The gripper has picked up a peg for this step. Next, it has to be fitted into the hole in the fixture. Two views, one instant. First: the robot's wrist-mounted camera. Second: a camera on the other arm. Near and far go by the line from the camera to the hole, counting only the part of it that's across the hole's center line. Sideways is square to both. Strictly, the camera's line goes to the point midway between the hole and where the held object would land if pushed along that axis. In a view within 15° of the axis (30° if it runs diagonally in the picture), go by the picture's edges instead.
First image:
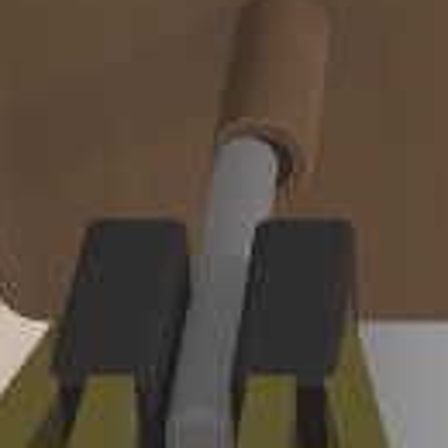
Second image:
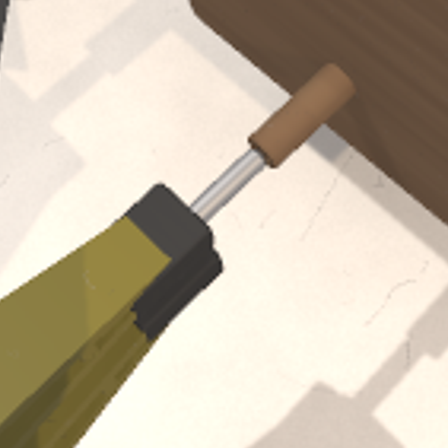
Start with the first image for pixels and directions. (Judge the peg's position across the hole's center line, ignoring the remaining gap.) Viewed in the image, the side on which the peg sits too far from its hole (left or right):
Left

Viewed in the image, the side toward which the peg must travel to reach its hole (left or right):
Right

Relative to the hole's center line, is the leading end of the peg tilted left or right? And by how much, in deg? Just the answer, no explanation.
0 degrees

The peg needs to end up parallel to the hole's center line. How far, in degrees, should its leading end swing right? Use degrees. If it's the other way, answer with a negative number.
0

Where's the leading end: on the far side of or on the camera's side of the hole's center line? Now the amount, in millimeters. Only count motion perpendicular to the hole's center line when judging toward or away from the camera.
Camera's side, 0.2 mm
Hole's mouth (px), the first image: (261, 163)
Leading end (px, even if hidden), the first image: (248, 159)
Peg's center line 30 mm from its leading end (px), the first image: (201, 434)
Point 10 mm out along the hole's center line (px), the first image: (248, 244)
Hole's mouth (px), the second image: (261, 154)
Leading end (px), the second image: (259, 155)
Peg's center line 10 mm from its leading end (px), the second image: (214, 197)
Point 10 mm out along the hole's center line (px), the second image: (216, 196)
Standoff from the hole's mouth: 0.1 mm
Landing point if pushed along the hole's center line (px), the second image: (260, 155)
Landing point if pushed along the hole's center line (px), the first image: (248, 158)
